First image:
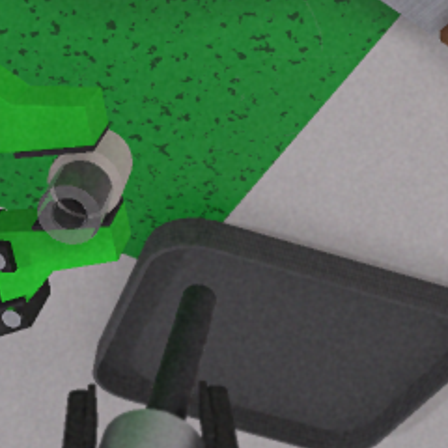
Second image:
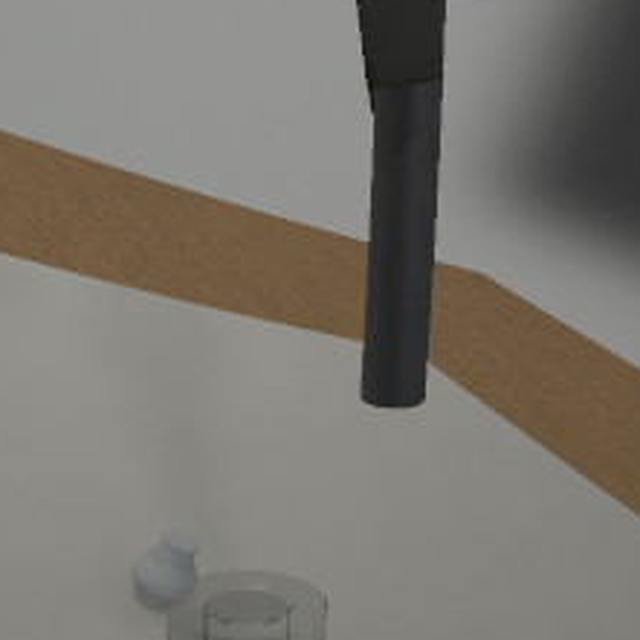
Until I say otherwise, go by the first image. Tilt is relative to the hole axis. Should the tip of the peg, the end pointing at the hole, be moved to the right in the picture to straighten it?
No

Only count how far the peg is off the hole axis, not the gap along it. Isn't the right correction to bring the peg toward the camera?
Yes

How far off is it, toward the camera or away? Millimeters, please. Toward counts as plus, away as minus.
-2.0 mm

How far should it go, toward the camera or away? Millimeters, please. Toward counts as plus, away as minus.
+2.0 mm

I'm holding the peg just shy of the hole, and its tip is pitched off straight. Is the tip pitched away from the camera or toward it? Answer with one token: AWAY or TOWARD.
TOWARD

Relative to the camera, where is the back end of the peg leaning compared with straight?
Away from the camera

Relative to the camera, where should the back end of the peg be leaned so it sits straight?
Toward the camera

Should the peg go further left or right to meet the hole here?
left
